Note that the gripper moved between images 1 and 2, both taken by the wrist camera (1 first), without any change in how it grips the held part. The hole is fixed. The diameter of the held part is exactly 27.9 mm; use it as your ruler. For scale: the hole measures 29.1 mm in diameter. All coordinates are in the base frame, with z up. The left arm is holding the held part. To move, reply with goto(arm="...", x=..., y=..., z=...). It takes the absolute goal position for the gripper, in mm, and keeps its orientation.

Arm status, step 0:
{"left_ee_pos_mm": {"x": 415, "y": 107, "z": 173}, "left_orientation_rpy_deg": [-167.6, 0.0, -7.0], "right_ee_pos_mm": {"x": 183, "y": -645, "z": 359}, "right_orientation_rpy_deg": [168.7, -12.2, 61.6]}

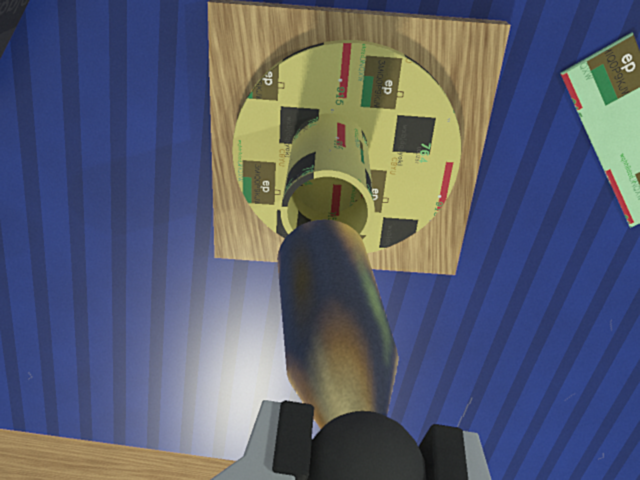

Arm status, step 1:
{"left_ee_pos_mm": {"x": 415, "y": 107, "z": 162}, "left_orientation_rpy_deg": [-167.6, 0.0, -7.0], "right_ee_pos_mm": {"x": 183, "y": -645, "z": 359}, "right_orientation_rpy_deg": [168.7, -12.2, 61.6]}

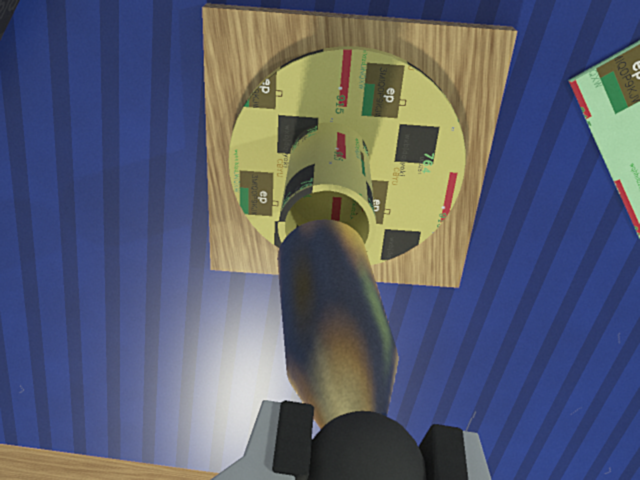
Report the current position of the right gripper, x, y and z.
{"x": 183, "y": -645, "z": 359}

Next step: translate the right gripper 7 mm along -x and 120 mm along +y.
goto(arm="right", x=176, y=-525, z=359)

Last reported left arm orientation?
[-167.6, 0.0, -7.0]
